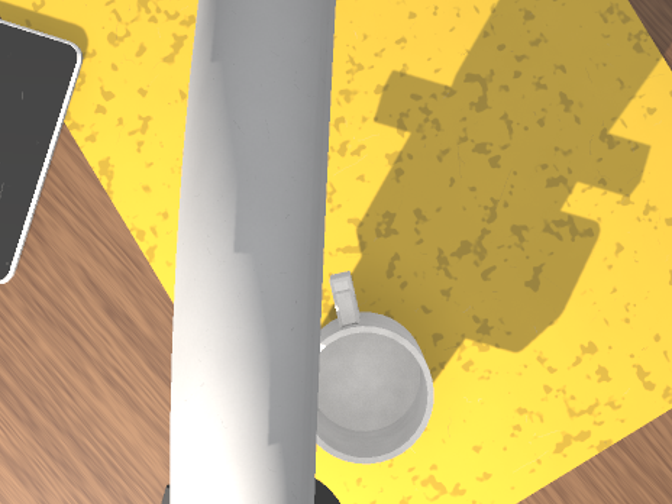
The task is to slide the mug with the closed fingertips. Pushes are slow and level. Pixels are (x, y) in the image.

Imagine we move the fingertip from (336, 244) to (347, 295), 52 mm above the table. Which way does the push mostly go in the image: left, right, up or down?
down

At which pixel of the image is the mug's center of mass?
(362, 372)

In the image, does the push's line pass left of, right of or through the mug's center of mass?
Through it

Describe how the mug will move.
It slides along with almost no turn.
